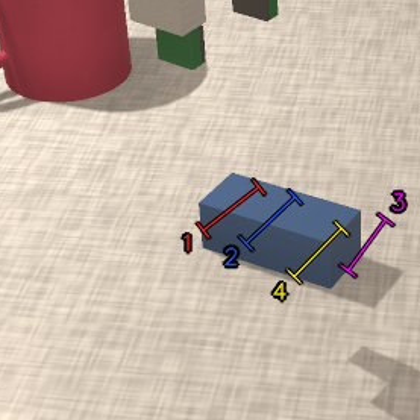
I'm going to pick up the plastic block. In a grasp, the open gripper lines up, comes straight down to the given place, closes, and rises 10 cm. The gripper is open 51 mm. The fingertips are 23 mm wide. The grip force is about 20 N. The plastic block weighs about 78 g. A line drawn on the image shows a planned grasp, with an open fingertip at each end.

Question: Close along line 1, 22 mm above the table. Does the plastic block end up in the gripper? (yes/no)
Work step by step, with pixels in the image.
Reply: Open fingertips: (203, 230) and (258, 187)
Way in: clear.
The fingers overlap it by 8 mm from their tips.
Width at the pads: 37 mm
Once gripped, the pads press on it head-on.
Weight: about 78 g
Center of mass: (280, 229), 30 mm horizontally from the middle of where it's gripped
The pads can hold that.
Answer: yes
